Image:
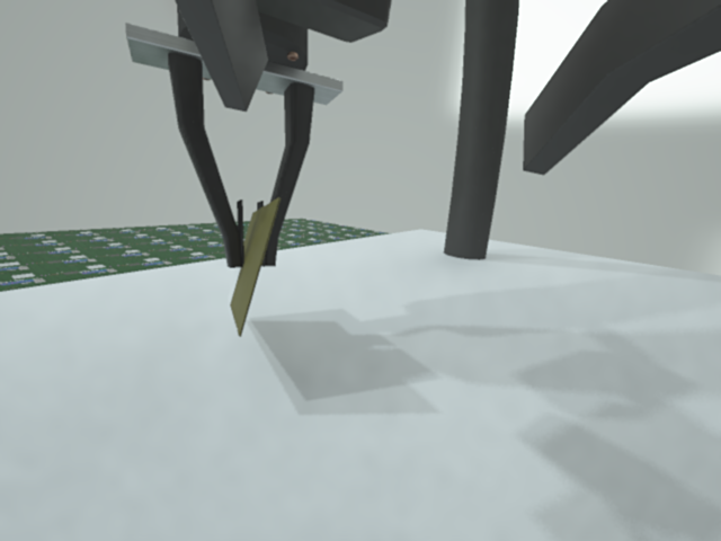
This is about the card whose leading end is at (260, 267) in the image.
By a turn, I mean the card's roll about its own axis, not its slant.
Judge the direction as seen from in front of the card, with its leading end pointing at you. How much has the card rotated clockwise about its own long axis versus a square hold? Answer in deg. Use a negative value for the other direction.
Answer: +17
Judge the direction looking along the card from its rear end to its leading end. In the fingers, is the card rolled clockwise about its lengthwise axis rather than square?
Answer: No
